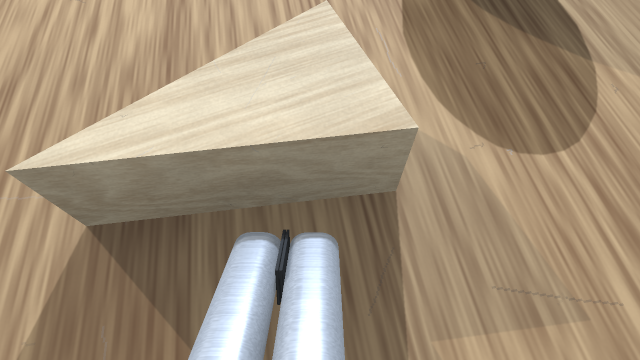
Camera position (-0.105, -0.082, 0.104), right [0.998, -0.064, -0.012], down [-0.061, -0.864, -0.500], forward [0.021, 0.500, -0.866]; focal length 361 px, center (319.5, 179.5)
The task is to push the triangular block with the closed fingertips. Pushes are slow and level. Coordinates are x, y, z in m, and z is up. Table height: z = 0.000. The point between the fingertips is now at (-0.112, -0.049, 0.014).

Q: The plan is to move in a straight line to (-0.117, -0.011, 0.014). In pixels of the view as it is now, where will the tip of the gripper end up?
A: (269, 130)

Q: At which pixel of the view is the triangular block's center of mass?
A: (269, 128)

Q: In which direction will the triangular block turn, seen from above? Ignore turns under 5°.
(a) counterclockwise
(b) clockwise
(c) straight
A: c

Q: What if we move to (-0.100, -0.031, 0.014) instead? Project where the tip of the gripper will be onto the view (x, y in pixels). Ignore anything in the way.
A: (328, 180)

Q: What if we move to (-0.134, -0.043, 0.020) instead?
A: (197, 221)

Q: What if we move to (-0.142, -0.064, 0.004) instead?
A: (177, 320)
